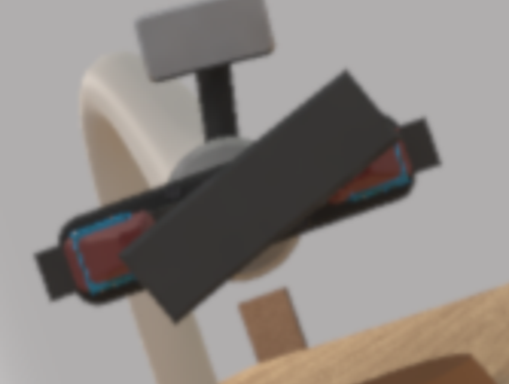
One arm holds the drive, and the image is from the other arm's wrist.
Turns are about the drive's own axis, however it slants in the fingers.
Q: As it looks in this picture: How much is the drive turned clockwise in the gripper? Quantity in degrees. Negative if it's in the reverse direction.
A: -20
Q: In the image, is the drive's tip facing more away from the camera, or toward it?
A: Toward
